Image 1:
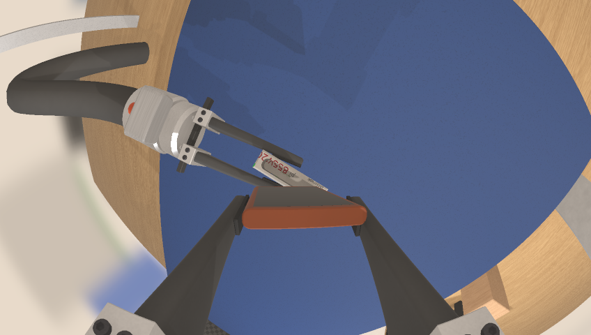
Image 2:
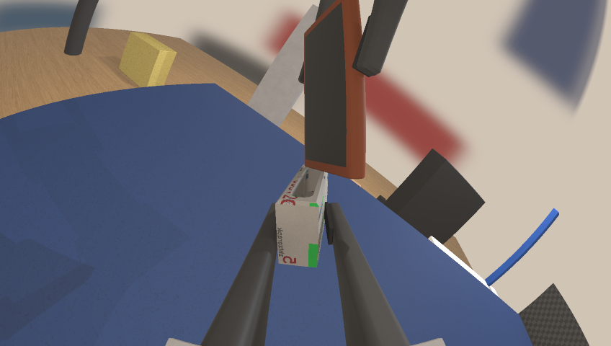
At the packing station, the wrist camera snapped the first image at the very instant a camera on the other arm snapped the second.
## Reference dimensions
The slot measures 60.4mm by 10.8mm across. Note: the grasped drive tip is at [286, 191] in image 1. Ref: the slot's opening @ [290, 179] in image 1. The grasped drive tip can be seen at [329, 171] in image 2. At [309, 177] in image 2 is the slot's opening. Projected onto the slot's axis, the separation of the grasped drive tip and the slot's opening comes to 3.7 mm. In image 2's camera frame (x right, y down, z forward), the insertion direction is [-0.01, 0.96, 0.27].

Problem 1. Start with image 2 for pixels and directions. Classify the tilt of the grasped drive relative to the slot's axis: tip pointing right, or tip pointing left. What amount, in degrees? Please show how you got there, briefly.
Tip at [329, 171]
50 mm back along its center line: [329, 84]
If it were straight, that would be at [331, 81]
The difference has a component of 1.7 px left
At about 1.8 px/mm, that's 1.7 / 1.8 = 0.9 mm
Its tail end leans asin(0.9 / 50) = 1° that way, so its tip points right
So: 1 deg right
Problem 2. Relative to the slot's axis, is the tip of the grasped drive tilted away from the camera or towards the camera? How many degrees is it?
7 deg towards
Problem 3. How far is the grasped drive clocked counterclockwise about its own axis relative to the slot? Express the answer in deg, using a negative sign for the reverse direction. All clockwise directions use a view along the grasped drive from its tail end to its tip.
+31
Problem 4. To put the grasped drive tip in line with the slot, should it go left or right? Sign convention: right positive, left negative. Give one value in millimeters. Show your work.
Tip at [329, 171], slot at [309, 177]
Gap along the axis ≈ 3.7 mm
Pushed straight in, it lands at [329, 177]
Its miss has a component of 19.9 px right
Scale that way ≈ 1.75 px/mm
Offset = 19.9 / 1.75 = 11.4 mm
So: -11.4
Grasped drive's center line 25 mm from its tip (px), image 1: [290, 195]
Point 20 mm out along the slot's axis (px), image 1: [290, 180]
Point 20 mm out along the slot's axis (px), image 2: [309, 142]
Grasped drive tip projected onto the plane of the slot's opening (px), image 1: [287, 191]
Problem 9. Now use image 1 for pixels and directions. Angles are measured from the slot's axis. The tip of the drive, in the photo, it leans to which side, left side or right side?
left
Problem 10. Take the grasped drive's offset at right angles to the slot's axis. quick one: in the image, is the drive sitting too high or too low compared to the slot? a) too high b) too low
b
